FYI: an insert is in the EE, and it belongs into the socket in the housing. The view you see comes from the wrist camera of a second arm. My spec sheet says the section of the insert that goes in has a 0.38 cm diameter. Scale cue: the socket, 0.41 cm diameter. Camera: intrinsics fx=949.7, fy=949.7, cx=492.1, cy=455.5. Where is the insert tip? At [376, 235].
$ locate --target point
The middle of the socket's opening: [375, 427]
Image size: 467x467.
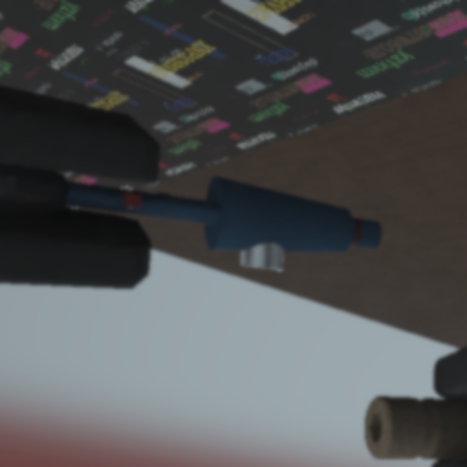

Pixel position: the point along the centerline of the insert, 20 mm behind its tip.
[230, 215]
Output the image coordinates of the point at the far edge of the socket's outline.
[369, 425]
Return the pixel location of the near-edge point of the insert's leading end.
[382, 234]
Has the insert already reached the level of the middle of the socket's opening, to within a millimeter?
yes
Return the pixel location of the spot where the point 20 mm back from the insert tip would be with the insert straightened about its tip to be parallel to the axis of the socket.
[230, 215]
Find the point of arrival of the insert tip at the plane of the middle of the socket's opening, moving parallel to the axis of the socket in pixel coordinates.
[377, 235]
